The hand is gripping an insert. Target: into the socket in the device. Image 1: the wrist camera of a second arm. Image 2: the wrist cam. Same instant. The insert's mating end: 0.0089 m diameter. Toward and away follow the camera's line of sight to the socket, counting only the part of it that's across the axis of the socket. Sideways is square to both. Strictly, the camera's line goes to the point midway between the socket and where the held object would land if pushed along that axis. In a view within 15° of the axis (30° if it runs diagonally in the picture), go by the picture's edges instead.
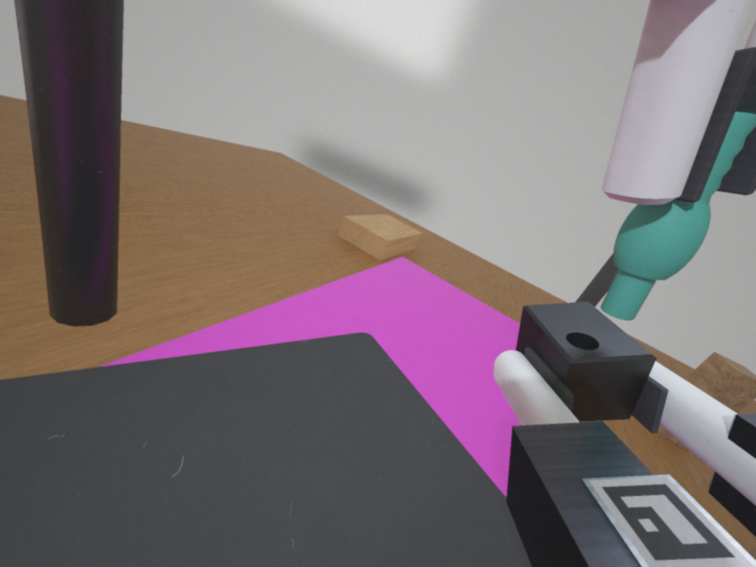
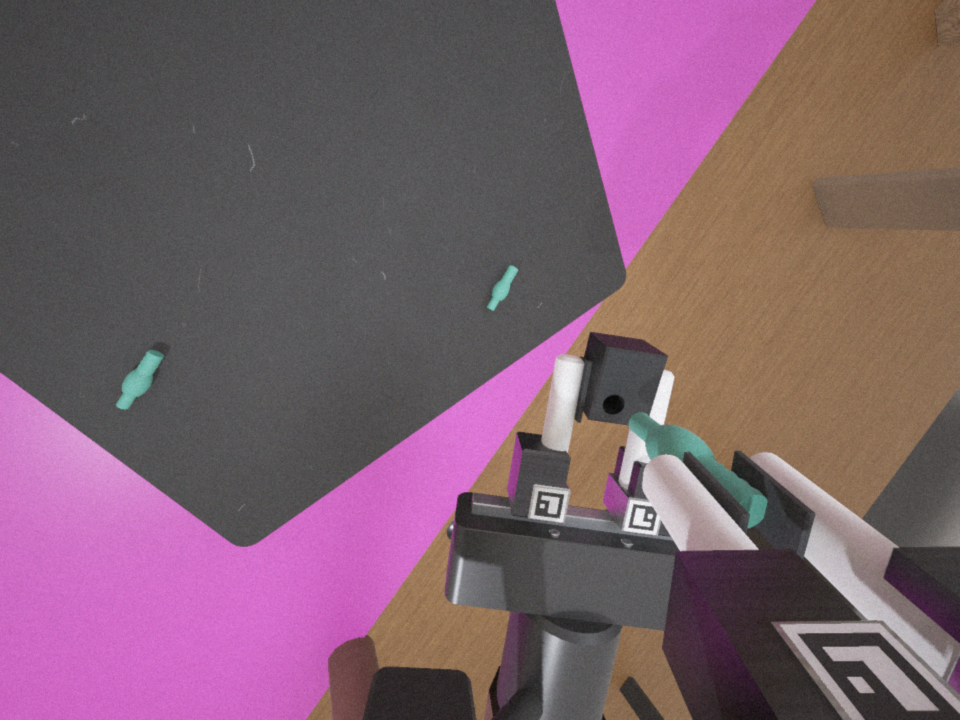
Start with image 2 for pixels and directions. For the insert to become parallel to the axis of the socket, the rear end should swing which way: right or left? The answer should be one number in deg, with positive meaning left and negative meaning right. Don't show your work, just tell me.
8.3
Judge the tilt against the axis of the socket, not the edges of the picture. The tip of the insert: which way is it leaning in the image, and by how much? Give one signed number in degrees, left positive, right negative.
8.3°
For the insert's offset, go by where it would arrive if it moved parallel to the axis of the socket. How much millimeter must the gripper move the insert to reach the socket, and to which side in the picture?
3.5 mm to the left
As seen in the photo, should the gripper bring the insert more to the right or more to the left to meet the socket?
It should bring it more to the left.
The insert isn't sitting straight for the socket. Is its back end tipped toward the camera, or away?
Away
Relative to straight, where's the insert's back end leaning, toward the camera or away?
It's leaning away from the camera.
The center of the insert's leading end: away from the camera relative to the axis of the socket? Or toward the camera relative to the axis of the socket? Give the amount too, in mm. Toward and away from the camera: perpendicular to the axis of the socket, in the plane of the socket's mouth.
away, 6.1 mm
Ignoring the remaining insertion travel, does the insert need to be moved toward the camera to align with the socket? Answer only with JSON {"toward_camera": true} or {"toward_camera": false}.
{"toward_camera": true}
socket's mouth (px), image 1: (582, 340)
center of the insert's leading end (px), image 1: (616, 313)
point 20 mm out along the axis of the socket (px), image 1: (598, 286)
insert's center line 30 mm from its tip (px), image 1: (669, 215)
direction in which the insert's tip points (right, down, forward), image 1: [-0.12, 0.89, 0.43]
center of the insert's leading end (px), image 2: (638, 422)
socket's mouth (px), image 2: (613, 404)
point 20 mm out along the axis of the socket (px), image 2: (630, 426)
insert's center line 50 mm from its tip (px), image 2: (740, 504)
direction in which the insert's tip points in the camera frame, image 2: [-0.18, -0.30, 0.94]
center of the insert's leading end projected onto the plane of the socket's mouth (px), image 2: (628, 410)
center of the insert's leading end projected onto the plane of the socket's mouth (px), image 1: (606, 342)
